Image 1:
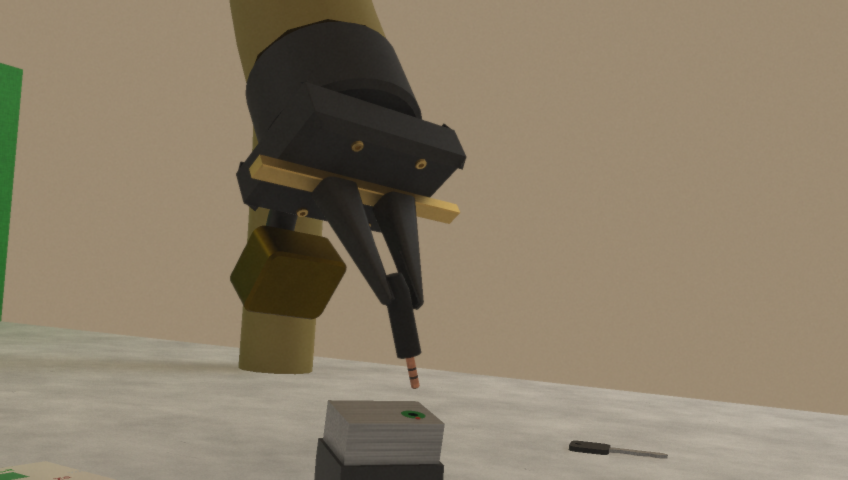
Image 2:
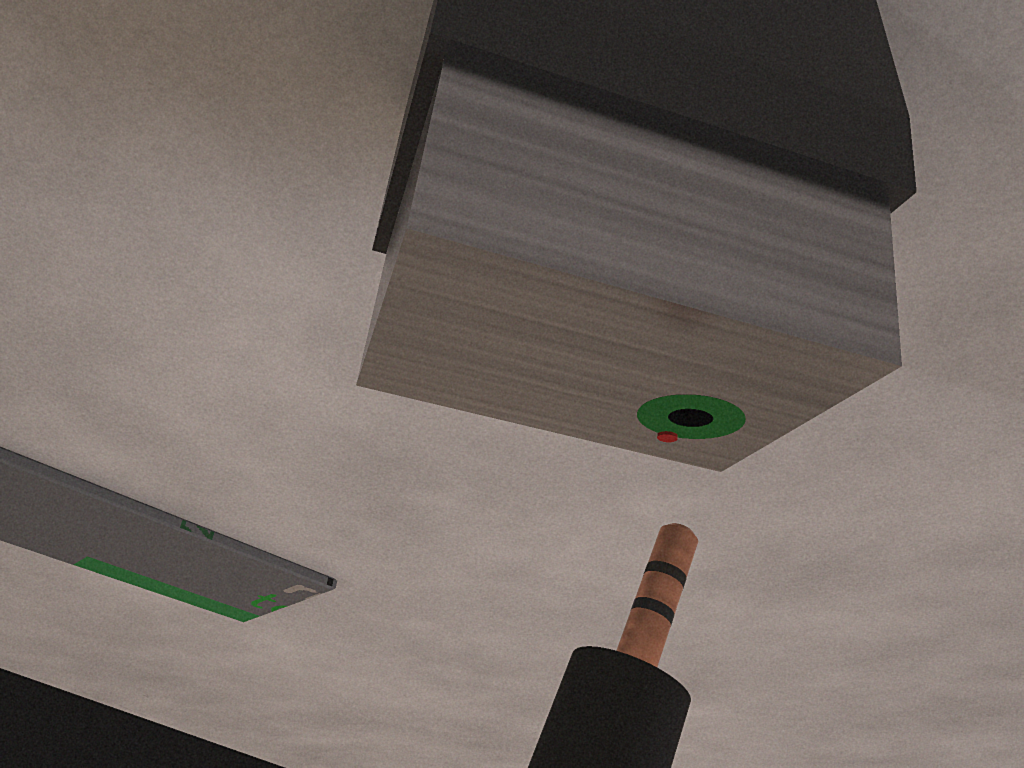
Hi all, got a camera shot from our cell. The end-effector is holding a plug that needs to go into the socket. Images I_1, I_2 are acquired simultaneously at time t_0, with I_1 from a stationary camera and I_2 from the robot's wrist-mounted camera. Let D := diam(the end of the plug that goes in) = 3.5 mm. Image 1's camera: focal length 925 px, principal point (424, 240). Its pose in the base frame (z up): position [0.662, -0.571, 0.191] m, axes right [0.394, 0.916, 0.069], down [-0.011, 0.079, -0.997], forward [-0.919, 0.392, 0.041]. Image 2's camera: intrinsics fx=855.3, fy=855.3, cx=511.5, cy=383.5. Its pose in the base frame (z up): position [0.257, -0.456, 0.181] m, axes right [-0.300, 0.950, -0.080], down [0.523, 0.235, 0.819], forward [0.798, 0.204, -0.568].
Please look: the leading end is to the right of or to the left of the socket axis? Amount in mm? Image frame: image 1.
0.5 mm left
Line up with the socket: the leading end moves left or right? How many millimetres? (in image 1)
0.5 mm right
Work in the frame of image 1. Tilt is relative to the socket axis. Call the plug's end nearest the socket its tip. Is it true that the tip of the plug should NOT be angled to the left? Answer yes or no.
no
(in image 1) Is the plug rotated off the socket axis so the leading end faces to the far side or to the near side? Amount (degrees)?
4° to the far side
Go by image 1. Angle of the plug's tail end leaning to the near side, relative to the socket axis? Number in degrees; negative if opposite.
4
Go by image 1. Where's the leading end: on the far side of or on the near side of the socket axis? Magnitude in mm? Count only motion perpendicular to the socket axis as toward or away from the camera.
0.2 mm to the near side
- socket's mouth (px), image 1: (413, 414)
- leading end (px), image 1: (415, 387)
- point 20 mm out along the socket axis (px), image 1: (419, 366)
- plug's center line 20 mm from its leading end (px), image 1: (406, 340)
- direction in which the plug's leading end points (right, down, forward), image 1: [0.18, 0.97, 0.16]
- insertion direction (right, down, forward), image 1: [-0.13, 0.99, 0.11]
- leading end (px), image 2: (680, 531)
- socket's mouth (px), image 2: (690, 417)
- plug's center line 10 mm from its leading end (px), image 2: (645, 632)
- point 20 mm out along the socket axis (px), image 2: (681, 633)
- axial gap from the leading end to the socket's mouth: 11.2 mm
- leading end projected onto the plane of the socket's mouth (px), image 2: (685, 416)
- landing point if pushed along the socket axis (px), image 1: (412, 414)
